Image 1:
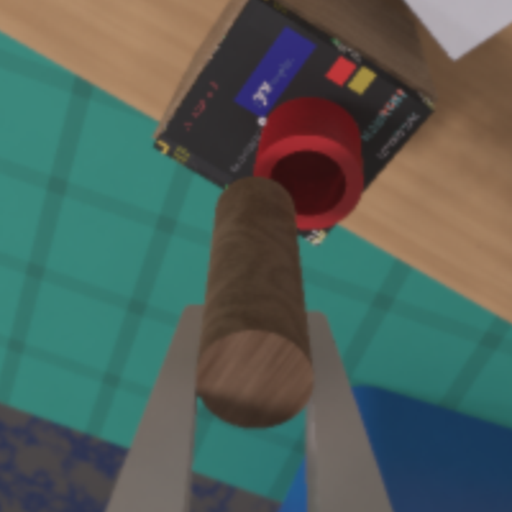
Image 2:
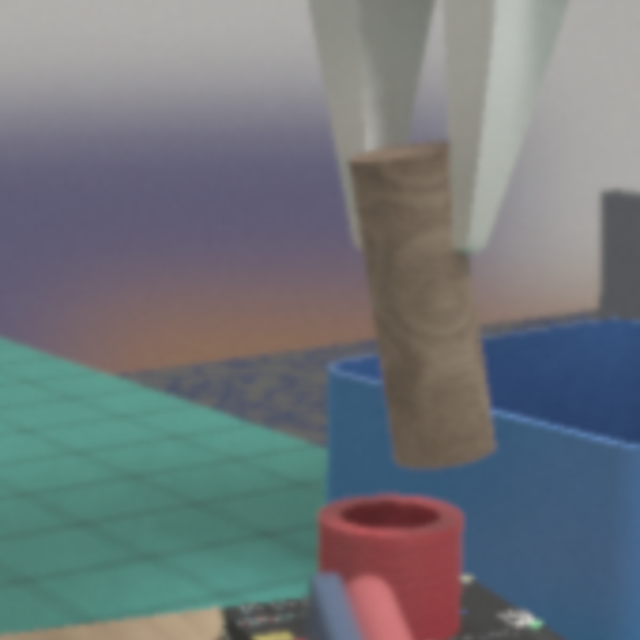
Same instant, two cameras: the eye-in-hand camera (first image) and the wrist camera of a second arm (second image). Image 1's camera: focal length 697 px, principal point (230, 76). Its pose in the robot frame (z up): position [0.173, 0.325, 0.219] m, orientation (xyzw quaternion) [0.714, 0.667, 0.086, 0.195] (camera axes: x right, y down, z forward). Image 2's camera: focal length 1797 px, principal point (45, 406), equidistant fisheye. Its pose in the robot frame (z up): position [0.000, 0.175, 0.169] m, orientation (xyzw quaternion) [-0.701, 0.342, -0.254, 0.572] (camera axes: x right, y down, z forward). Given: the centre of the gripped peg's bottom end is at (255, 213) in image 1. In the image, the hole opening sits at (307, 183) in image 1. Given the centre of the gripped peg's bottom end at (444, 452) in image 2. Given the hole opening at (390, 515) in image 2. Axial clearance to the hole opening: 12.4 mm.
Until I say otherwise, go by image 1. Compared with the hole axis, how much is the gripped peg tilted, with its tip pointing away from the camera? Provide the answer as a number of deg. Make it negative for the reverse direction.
+7
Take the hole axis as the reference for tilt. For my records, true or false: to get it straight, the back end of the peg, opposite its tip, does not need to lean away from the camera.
False
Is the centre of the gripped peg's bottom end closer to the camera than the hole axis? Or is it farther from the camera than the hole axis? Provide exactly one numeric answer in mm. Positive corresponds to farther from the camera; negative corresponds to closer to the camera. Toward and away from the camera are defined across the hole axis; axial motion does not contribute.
+1.2
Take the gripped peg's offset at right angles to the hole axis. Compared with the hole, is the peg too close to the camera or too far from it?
Too far
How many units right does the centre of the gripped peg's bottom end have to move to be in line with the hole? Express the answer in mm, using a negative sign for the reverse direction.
+10.4
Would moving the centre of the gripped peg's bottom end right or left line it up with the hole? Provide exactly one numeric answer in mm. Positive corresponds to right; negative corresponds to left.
+10.4
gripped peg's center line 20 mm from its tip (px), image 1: (254, 265)
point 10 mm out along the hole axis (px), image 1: (305, 209)
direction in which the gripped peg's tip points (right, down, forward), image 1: [0.04, -0.29, 0.96]
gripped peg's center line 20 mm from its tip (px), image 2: (427, 334)
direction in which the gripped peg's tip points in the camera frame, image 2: [0.19, 0.96, 0.22]
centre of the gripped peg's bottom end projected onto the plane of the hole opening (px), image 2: (443, 525)
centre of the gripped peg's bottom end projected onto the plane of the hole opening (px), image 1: (260, 181)
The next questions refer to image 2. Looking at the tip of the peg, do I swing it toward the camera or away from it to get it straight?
Toward
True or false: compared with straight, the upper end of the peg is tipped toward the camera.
True
